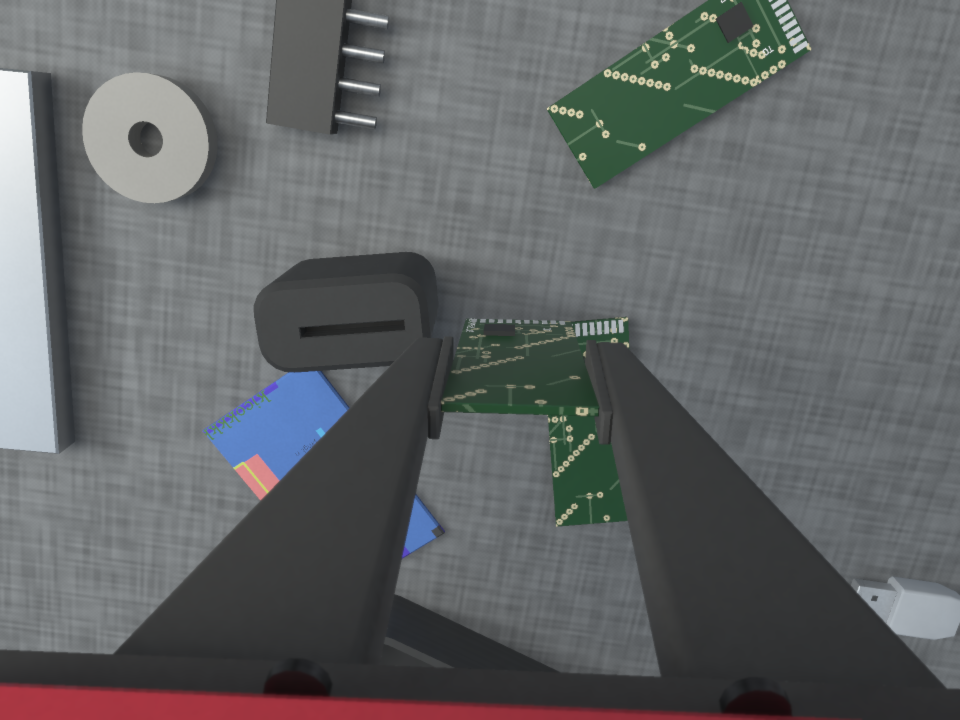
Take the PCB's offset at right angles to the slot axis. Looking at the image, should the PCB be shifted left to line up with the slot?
Yes
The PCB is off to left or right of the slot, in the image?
Right
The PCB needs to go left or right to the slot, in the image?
Left
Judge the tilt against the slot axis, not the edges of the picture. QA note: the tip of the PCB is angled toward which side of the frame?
Right
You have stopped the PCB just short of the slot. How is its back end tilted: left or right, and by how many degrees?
Left, 2°
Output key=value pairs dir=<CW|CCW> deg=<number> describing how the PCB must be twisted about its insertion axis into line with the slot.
dir=CCW deg=5
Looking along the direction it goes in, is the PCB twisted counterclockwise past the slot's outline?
No.
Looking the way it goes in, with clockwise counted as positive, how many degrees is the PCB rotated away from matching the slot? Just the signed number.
+5
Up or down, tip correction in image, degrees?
Up 2°
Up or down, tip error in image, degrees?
Down 2°
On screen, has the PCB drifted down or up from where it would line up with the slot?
Up
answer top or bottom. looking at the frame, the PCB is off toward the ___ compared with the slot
top
